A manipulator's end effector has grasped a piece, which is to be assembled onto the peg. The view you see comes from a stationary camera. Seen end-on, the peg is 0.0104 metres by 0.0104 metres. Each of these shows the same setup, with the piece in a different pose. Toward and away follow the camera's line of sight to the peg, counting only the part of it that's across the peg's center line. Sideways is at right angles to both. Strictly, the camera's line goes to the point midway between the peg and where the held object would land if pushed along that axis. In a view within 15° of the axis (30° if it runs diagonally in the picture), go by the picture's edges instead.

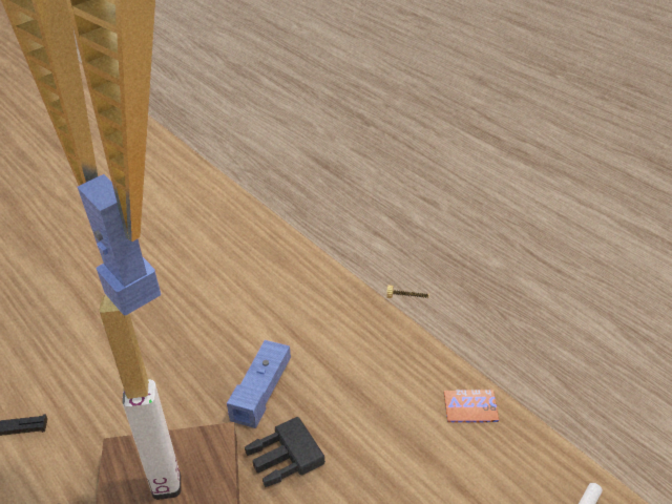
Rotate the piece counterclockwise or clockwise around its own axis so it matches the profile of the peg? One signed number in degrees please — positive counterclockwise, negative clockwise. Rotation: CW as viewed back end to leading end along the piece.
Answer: -33

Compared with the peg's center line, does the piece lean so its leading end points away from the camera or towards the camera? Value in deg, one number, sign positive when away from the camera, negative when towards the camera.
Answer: +5

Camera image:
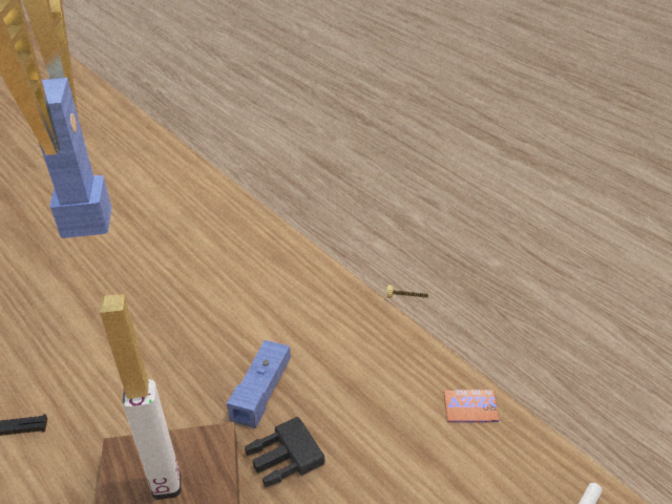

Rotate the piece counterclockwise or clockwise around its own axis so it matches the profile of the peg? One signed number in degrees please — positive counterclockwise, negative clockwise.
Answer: 0

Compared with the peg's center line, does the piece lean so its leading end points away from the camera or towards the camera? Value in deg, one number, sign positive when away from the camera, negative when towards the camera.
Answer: 0
